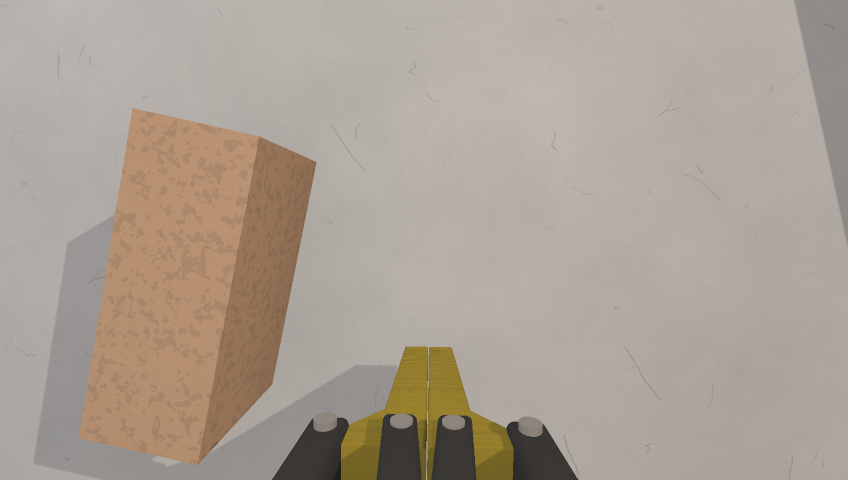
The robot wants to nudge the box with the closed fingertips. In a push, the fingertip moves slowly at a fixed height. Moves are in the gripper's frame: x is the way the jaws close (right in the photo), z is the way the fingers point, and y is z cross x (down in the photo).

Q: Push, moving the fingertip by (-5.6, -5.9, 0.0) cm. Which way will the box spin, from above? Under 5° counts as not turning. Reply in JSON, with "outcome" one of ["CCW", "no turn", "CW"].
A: {"outcome": "CCW"}

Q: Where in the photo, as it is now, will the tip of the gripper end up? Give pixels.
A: (257, 189)

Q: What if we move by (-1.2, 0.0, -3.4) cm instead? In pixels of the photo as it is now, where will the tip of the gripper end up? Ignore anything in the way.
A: (377, 425)

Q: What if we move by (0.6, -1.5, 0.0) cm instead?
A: (445, 327)
